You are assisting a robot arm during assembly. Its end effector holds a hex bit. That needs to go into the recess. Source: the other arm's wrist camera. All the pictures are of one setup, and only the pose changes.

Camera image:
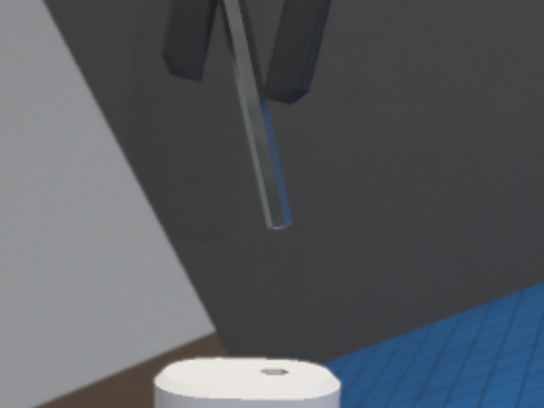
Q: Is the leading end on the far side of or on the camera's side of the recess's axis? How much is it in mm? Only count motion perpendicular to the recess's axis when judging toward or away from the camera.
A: 4.8 mm to the far side
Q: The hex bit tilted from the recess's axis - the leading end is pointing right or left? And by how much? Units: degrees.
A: 13.9° right

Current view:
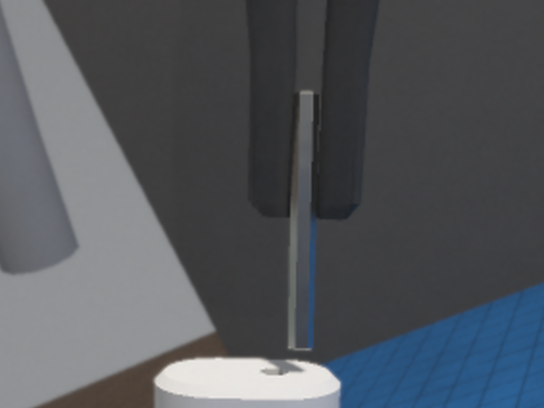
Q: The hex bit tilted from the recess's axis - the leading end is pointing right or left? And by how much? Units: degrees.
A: 0.9° right

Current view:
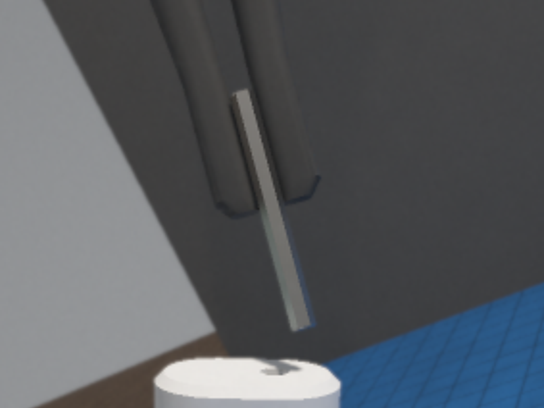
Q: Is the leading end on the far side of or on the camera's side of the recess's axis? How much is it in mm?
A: 0.4 mm to the camera's side
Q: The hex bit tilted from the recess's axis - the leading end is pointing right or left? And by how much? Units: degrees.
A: 16.9° right

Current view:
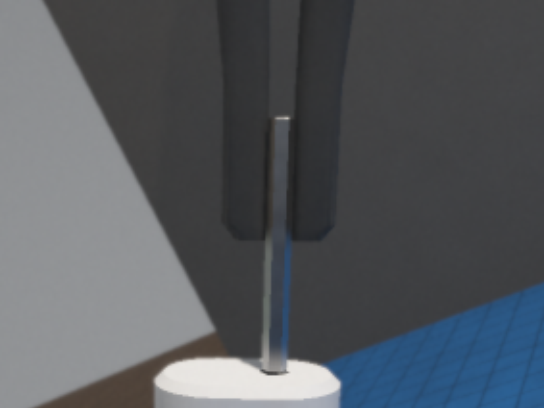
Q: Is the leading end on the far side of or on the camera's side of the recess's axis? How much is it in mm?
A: 0.0 mm
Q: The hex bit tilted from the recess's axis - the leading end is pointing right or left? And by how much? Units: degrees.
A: 0.0°

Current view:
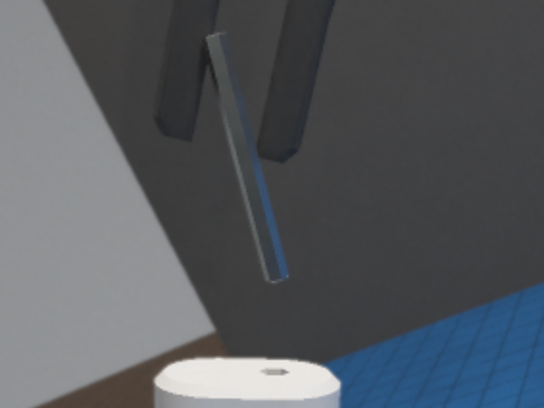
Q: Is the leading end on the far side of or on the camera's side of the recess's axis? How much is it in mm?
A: 6.6 mm to the far side
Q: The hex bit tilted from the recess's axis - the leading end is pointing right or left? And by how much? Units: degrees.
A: 16.2° right

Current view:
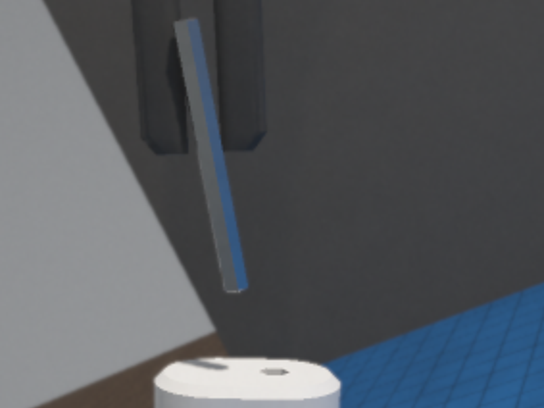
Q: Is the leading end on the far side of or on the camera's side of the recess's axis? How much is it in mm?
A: 2.3 mm to the camera's side
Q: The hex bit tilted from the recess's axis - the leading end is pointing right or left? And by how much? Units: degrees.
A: 11.7° right

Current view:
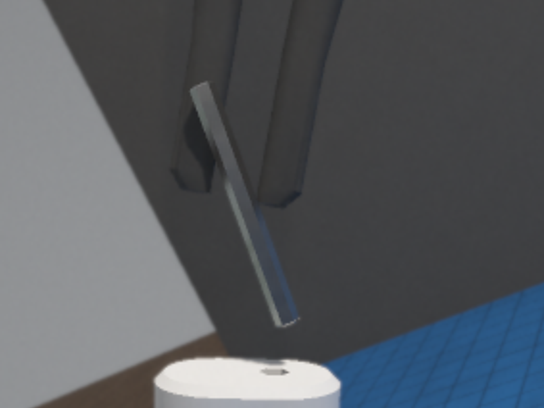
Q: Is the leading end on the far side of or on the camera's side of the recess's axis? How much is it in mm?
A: 2.4 mm to the far side
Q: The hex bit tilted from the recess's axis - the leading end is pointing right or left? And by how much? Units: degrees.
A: 21.5° right

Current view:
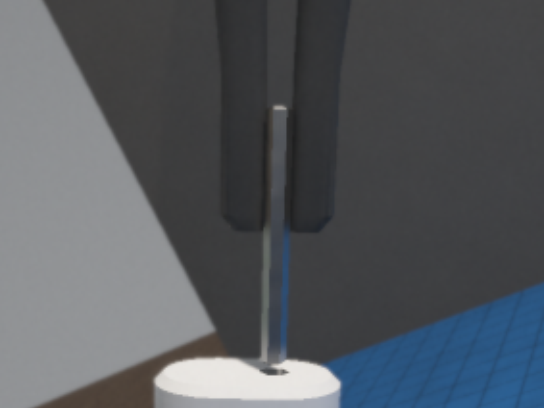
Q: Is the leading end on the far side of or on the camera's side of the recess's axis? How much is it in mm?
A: 0.0 mm
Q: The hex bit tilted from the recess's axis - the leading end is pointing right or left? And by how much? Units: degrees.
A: 0.2° right
